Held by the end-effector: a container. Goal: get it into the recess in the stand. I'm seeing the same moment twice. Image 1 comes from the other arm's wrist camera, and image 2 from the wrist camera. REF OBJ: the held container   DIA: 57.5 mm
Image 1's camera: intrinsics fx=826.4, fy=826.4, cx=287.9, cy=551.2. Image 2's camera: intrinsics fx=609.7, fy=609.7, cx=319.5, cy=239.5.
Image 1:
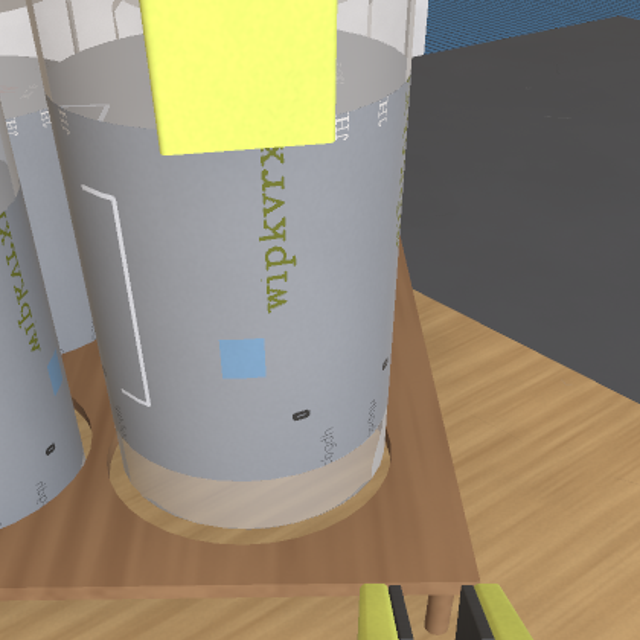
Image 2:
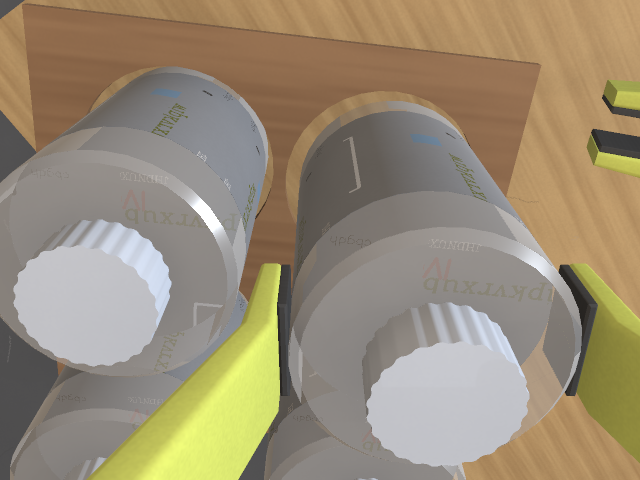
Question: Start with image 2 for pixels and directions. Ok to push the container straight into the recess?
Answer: Yes. It's lined up and straight, so guide it straight in.
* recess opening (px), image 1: (249, 446)
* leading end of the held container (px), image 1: (253, 446)
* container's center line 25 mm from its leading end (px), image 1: (246, 346)
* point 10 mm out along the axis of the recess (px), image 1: (247, 409)
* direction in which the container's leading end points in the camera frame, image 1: [0.03, 0.71, 0.70]
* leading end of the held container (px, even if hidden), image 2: (386, 185)
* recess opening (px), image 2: (380, 186)
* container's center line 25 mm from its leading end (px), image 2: (395, 217)
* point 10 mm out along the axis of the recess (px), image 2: (383, 197)
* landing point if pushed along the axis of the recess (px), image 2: (386, 184)
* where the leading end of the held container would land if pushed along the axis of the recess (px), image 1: (253, 451)
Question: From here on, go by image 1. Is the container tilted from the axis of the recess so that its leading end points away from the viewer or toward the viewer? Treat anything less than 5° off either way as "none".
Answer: none
